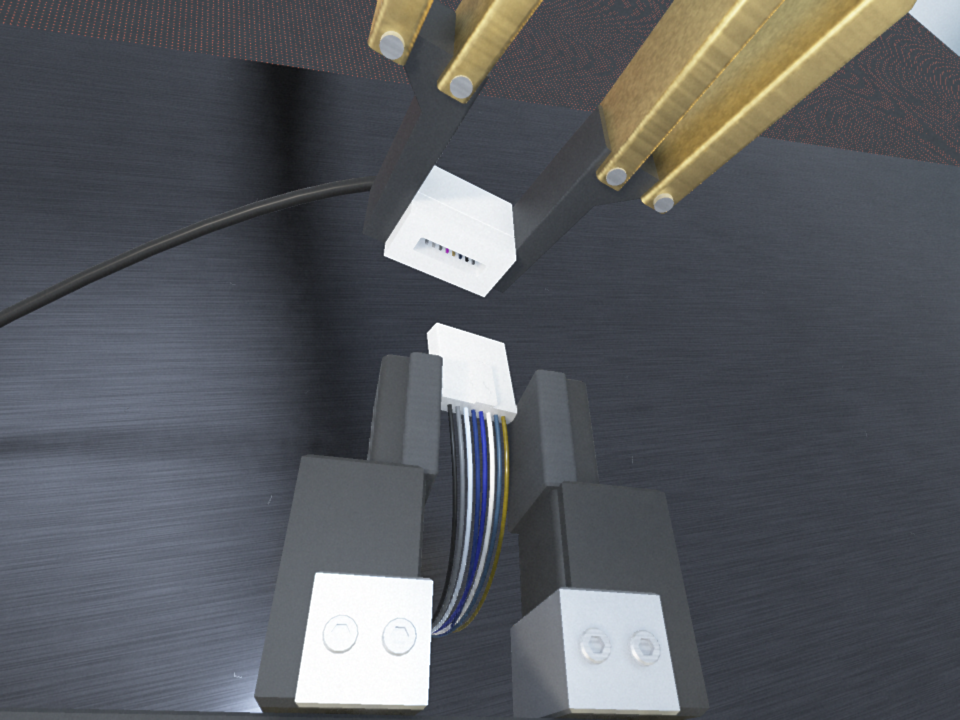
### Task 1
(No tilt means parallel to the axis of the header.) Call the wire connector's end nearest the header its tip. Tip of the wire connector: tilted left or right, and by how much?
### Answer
Left by 7°

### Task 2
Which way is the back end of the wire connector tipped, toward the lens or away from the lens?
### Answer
Away from the lens

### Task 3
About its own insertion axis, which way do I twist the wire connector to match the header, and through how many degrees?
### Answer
Counterclockwise, through 3 degrees.

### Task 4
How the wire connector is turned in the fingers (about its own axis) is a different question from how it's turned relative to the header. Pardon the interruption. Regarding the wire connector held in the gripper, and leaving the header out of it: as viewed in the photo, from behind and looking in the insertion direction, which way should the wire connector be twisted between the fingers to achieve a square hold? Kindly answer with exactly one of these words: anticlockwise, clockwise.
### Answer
anticlockwise

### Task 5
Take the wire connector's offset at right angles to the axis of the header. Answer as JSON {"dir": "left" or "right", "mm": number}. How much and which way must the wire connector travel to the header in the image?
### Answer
{"dir": "left", "mm": 4}

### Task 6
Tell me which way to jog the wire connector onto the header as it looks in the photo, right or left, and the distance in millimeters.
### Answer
Left, 4 millimeters
